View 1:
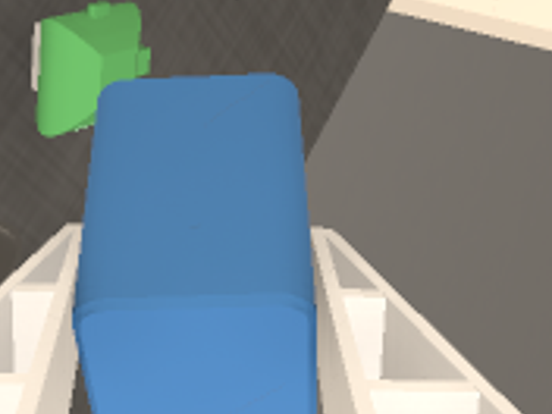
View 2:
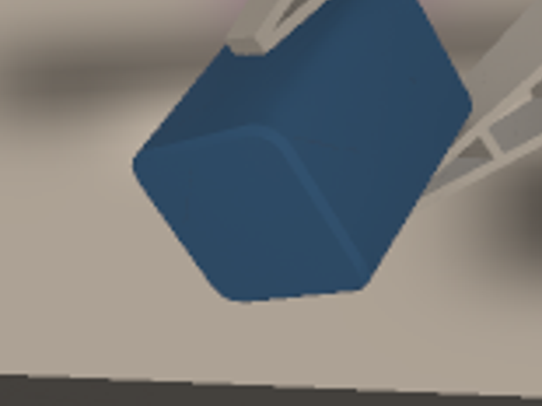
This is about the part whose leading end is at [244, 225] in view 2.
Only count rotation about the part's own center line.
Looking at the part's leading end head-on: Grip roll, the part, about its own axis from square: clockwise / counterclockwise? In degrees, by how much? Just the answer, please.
4° clockwise
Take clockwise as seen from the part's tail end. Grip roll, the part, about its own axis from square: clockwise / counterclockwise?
Counterclockwise
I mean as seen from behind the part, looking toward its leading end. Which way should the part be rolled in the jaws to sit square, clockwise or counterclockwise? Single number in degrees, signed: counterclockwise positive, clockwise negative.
-4
